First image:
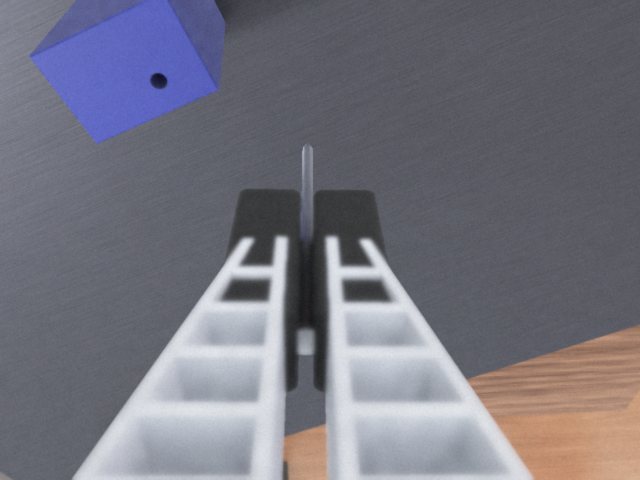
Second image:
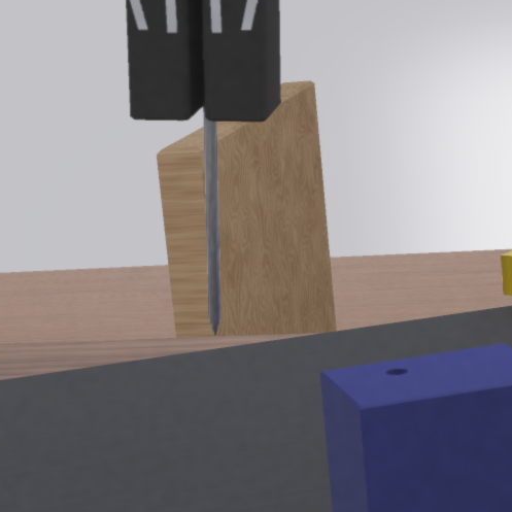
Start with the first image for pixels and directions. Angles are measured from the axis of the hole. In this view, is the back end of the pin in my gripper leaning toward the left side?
Yes
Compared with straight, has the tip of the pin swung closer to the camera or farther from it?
farther
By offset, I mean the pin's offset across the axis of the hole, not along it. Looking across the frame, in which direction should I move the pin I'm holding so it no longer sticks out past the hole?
To the left.
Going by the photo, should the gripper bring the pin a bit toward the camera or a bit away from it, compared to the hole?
A bit toward the camera, 11 mm.
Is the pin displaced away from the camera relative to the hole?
Yes
